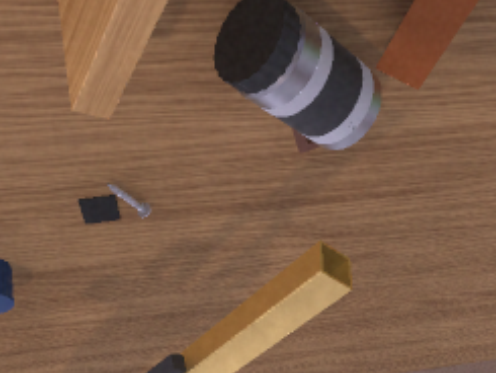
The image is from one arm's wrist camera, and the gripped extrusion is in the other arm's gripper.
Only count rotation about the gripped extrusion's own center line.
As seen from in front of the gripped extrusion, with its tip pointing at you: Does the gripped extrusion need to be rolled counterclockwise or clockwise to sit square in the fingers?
Counterclockwise
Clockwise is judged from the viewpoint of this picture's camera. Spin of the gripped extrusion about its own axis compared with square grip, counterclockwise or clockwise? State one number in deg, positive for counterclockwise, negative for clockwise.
-19
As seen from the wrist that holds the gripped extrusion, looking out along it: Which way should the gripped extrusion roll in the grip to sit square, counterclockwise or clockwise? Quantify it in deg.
Clockwise, 19°
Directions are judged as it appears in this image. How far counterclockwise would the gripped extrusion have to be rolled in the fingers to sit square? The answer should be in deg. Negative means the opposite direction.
19
